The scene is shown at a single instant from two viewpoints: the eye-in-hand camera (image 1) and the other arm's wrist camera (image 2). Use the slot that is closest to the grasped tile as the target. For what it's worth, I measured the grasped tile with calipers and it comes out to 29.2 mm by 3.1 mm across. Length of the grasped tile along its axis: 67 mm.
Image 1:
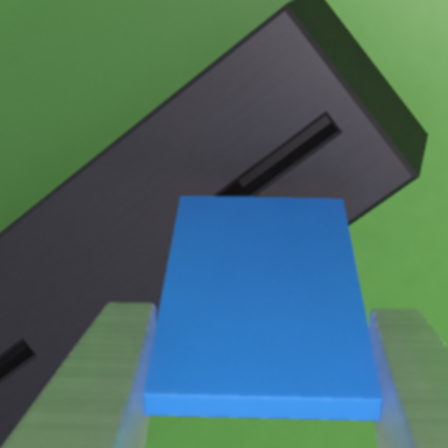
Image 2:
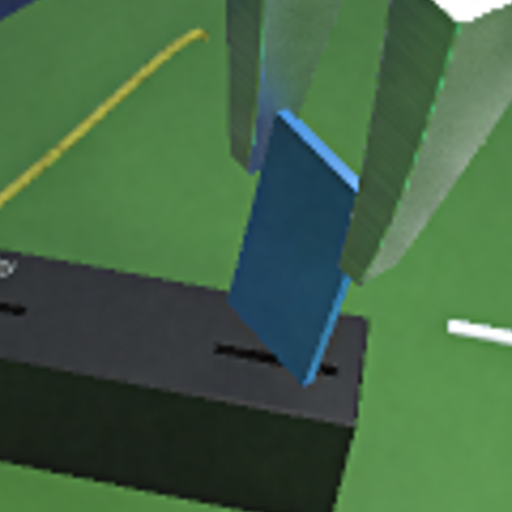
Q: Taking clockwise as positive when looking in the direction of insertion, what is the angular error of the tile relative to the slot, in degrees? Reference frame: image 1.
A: 40°

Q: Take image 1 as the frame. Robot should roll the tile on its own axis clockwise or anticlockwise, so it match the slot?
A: anticlockwise

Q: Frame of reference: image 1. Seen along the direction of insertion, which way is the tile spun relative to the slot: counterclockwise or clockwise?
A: It's spun clockwise.

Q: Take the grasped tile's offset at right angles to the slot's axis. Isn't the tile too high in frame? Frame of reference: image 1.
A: No

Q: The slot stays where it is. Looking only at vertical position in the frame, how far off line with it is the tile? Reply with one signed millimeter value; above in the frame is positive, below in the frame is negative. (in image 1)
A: -4 mm

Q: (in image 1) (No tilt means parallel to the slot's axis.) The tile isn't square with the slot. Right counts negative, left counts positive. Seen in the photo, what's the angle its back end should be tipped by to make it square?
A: 11°

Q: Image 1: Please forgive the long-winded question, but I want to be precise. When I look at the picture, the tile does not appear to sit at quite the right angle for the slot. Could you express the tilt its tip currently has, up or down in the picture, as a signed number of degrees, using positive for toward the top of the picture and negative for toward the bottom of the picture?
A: +6°

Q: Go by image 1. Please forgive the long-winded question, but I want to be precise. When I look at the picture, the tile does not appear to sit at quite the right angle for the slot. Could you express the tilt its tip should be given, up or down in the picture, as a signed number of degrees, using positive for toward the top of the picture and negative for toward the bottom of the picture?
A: -6°
